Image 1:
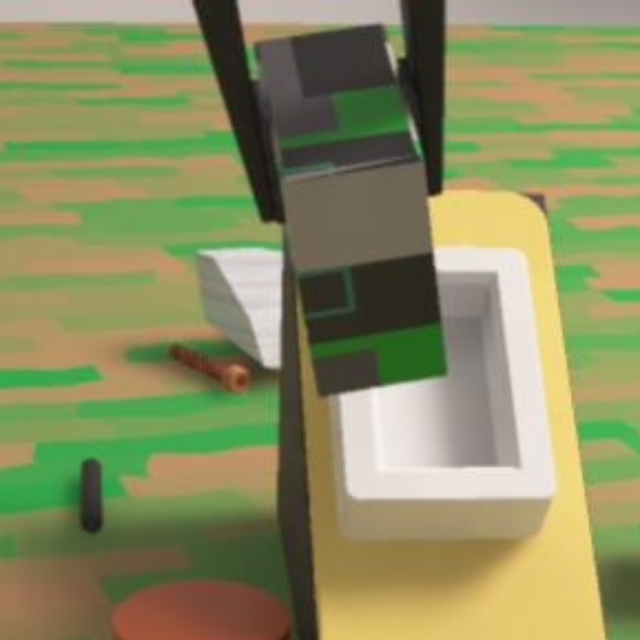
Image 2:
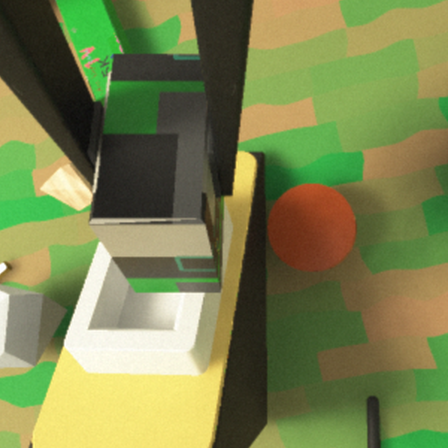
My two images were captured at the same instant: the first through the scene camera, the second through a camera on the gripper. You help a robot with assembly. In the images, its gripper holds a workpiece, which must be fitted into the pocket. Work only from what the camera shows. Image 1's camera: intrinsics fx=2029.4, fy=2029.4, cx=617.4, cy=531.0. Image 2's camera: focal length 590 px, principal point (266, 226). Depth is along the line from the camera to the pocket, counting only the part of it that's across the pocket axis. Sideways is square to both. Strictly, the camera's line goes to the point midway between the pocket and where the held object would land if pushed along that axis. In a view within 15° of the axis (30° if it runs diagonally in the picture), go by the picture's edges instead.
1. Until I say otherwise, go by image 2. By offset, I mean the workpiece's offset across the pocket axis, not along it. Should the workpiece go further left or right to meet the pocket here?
left

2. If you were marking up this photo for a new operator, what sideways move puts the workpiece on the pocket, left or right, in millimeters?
Left, 16.1 mm

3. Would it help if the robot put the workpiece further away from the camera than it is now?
Yes

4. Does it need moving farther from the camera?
Yes.

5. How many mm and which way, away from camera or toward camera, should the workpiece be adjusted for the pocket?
8.2 mm away from the camera.

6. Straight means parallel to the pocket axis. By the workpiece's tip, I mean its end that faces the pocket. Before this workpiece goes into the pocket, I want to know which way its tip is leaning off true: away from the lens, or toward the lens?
Away from the lens

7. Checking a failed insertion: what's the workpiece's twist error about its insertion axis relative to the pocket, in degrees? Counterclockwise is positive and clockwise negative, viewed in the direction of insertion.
4°
